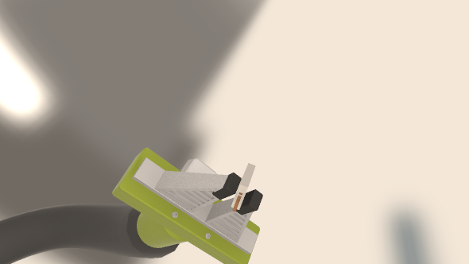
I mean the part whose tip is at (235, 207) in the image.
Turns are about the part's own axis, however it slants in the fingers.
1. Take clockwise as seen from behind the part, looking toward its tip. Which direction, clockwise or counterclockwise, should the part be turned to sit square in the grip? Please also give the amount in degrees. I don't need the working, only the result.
24° counterclockwise

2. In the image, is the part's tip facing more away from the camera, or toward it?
toward

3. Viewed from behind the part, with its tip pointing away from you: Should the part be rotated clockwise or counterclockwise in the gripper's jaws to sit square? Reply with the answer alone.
counterclockwise

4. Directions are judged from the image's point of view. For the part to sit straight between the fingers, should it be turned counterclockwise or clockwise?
clockwise

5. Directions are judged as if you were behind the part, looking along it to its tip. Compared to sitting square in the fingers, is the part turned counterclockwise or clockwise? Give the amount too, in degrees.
24° clockwise
